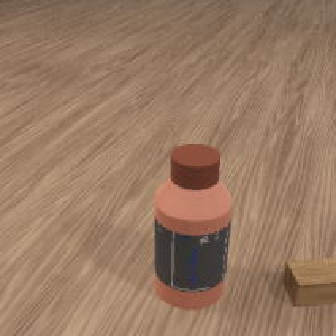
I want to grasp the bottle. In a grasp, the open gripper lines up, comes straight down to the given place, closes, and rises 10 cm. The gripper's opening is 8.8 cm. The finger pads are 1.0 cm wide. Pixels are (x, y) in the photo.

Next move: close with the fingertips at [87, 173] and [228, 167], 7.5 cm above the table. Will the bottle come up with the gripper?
No
